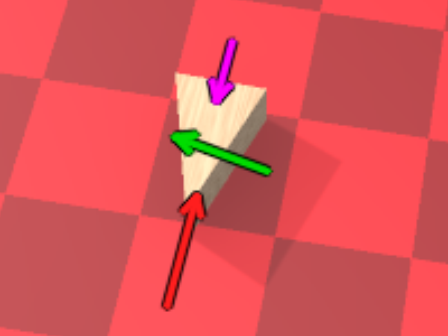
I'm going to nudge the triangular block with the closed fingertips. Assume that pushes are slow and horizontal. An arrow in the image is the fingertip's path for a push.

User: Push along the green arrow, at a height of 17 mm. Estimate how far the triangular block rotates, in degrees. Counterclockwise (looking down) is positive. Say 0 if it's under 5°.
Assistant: -51
